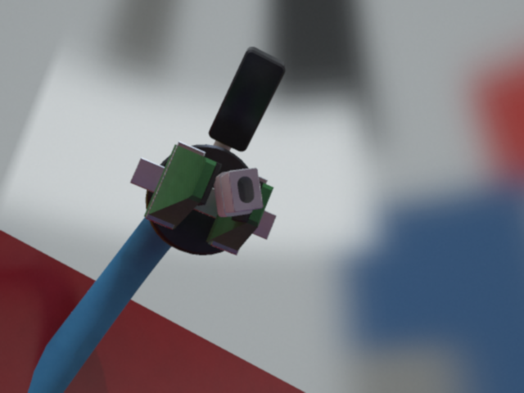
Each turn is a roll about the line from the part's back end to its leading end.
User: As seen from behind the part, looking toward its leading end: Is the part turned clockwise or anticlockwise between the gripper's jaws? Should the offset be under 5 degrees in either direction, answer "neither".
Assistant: clockwise

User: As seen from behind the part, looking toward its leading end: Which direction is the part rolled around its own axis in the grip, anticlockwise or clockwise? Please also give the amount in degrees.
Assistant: 31 degrees clockwise

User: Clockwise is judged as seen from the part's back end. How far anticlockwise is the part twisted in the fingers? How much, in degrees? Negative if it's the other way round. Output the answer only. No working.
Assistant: -31

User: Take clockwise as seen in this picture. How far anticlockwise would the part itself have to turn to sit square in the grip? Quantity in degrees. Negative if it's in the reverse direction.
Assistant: -31
